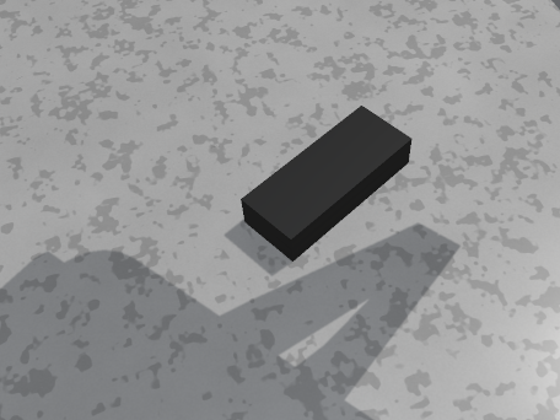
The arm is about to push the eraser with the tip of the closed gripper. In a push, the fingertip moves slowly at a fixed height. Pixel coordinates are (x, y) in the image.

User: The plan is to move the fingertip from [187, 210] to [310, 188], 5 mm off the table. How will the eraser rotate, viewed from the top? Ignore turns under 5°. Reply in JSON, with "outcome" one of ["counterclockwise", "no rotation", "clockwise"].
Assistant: {"outcome": "counterclockwise"}
